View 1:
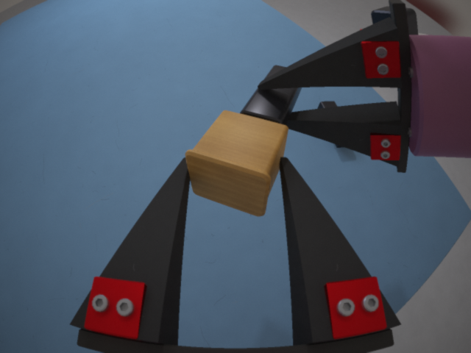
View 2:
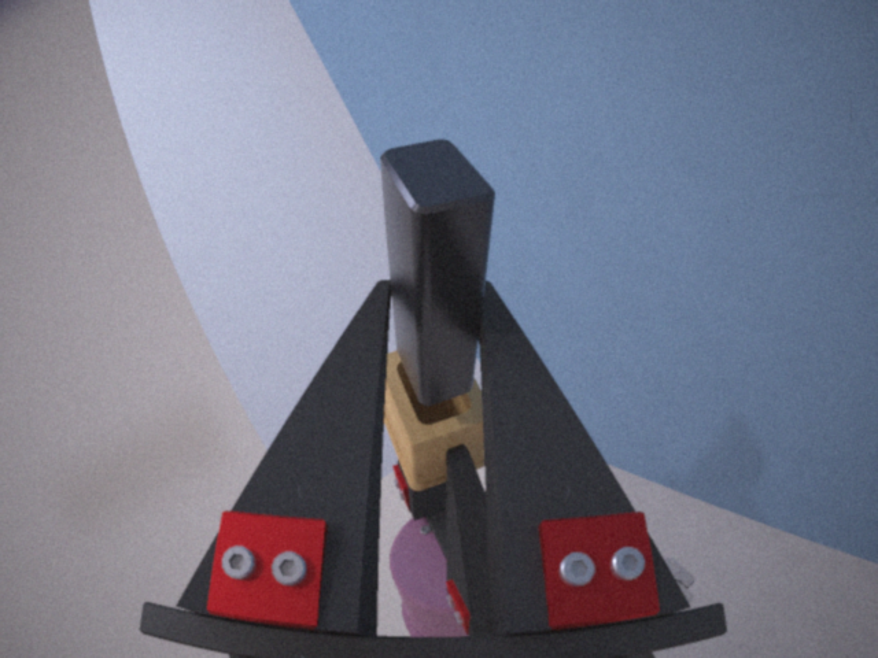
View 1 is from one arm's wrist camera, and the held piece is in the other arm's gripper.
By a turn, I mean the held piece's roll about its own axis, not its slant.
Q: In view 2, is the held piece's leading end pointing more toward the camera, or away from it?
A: away
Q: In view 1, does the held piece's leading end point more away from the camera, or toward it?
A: toward
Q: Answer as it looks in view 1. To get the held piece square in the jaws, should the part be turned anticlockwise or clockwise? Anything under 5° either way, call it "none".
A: anticlockwise
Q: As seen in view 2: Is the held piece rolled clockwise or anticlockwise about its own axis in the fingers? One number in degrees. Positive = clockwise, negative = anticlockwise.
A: -22
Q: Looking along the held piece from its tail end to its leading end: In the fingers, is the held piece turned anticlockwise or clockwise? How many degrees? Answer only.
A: 22° anticlockwise
